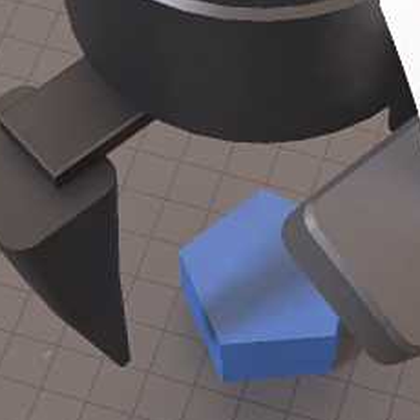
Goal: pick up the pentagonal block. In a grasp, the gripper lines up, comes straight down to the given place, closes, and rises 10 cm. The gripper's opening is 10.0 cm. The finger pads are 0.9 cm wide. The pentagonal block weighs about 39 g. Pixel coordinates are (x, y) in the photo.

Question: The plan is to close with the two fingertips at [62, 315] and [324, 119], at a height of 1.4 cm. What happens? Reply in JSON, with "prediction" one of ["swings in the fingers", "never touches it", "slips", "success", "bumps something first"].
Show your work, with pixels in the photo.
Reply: Way in: clear.
Between the pads: nothing. They close 0.6 cm to the side of it.
Answer: {"prediction": "never touches it"}
